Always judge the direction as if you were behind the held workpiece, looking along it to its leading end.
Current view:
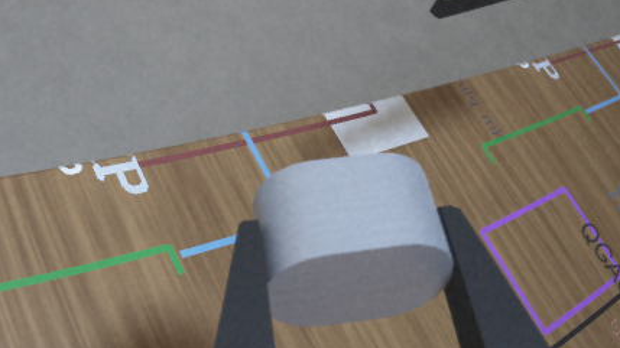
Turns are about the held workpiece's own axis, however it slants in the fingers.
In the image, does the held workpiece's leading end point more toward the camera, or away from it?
away
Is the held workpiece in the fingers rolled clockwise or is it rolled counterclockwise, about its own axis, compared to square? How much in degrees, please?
6° counterclockwise
